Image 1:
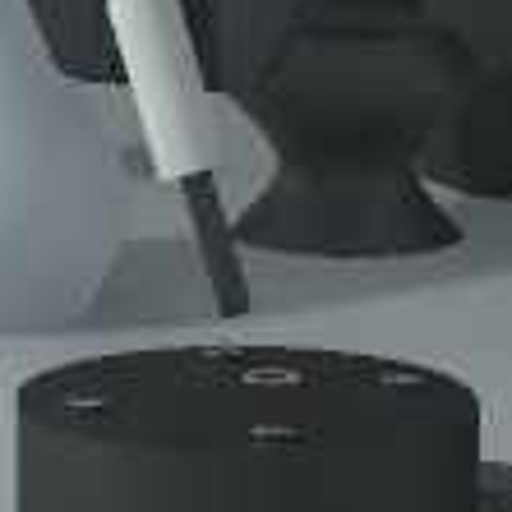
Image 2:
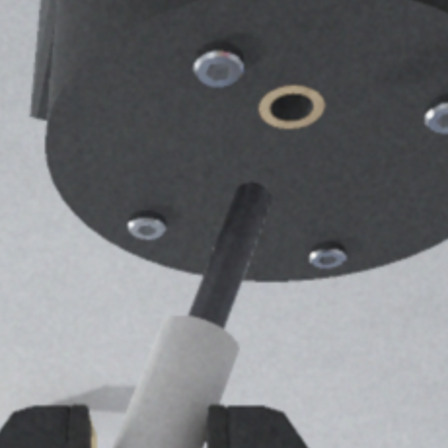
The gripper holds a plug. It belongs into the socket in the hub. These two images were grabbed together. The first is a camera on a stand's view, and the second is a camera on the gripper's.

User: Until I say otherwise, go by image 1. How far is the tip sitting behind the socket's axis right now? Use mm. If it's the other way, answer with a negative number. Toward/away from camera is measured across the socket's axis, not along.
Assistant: -2
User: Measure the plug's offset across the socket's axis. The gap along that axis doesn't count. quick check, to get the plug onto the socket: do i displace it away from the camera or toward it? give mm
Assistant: away from the camera, 2 mm
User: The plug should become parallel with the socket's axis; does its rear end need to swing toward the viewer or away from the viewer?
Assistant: toward
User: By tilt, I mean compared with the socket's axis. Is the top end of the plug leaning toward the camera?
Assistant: No
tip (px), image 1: [237, 314]
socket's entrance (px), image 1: [271, 377]
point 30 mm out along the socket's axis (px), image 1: [273, 131]
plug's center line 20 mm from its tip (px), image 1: [188, 153]
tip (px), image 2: [256, 191]
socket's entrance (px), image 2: [291, 107]
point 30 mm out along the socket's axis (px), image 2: [294, 371]
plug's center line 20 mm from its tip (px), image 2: [193, 354]
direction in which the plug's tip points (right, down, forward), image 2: [0.34, -0.90, 0.29]
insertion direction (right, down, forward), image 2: [0.03, -0.95, 0.30]
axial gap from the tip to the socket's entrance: 8 mm
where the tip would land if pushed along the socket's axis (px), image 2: [256, 125]
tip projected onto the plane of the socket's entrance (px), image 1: [237, 381]
